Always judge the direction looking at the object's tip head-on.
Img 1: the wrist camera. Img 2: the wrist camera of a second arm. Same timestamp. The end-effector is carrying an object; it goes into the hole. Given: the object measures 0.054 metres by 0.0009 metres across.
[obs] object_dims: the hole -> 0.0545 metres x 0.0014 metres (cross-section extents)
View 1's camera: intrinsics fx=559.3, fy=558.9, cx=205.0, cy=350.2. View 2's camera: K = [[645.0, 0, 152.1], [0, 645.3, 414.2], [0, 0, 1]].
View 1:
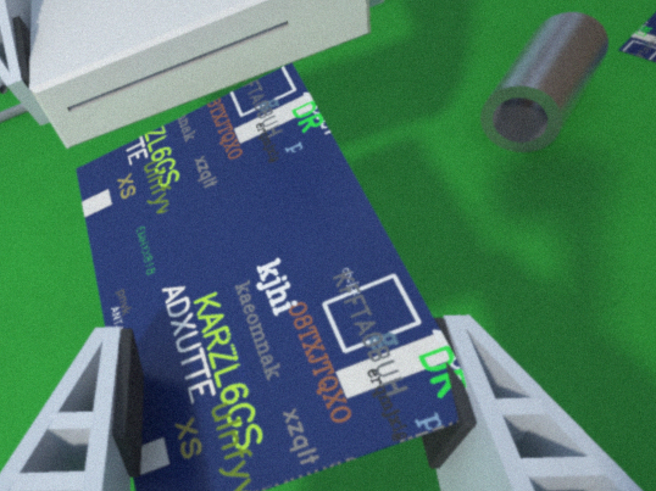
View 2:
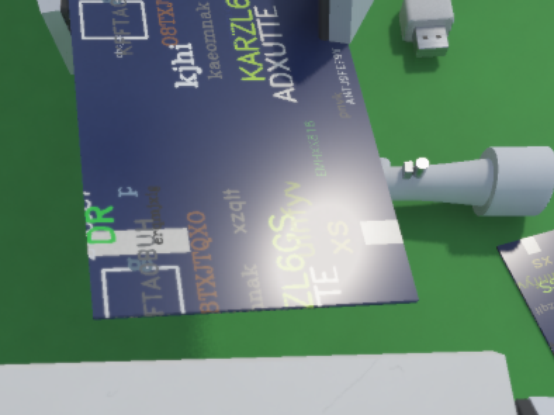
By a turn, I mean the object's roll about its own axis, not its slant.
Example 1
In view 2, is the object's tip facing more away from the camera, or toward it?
toward
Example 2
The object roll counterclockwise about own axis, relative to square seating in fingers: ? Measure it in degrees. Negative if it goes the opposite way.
-18
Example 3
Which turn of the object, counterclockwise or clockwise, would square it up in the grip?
counterclockwise
